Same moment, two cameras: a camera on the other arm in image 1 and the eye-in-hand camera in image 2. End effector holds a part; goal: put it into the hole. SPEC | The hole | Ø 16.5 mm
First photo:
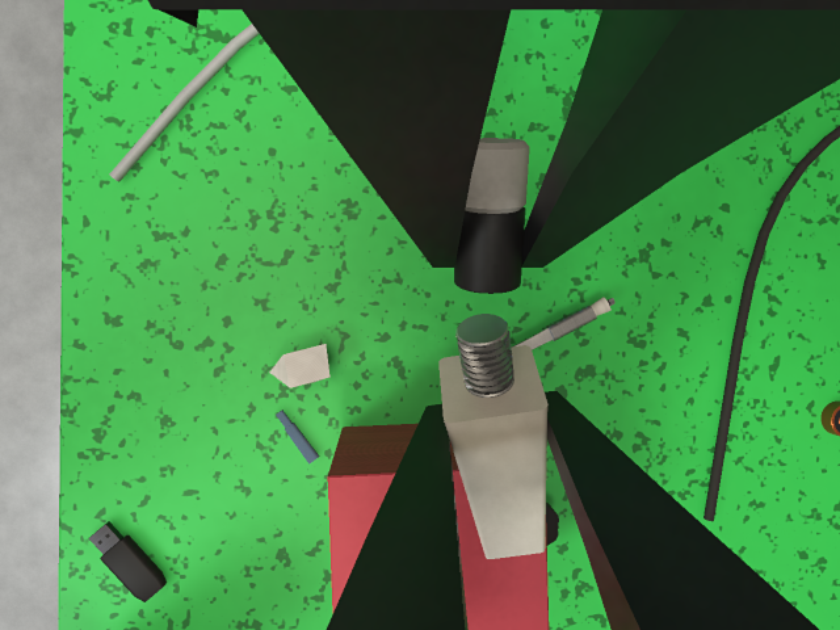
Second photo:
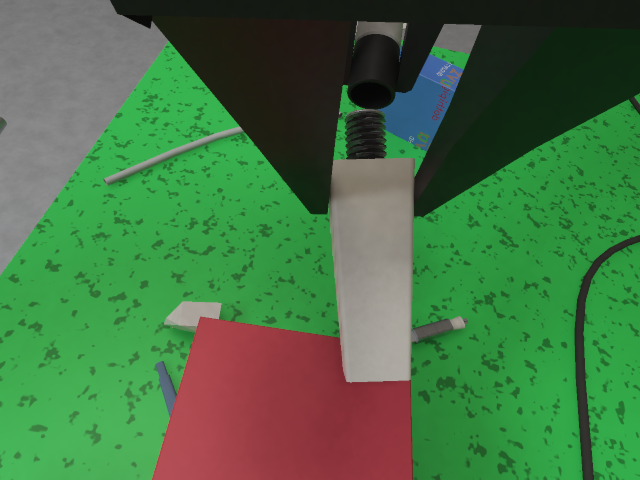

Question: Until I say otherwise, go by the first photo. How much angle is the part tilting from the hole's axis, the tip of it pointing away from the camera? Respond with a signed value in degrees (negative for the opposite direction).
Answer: -15

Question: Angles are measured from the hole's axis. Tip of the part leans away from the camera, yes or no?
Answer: No

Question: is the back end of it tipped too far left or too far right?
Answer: right

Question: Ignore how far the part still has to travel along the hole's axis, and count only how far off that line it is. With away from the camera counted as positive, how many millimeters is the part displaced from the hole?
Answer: -4.1 mm

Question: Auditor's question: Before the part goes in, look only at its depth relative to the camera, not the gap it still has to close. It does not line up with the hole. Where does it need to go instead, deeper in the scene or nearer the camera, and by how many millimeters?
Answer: Deeper in the scene, 4.1 mm
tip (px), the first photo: (481,328)
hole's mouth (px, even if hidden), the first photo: (487,283)
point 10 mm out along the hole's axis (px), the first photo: (485,315)
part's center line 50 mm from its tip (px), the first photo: (498,445)
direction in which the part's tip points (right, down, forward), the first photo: [-0.17, -0.81, -0.56]
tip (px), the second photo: (364,115)
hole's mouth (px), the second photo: (370,95)
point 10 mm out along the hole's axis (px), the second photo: (368,117)
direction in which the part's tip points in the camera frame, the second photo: [-0.03, -1.00, 0.08]
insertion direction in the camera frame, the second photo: [0.15, -0.94, 0.31]
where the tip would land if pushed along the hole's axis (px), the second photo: (368,88)
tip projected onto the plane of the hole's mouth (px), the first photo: (483,287)

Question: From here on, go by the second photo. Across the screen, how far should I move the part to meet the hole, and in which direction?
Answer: 1.3 mm to the right
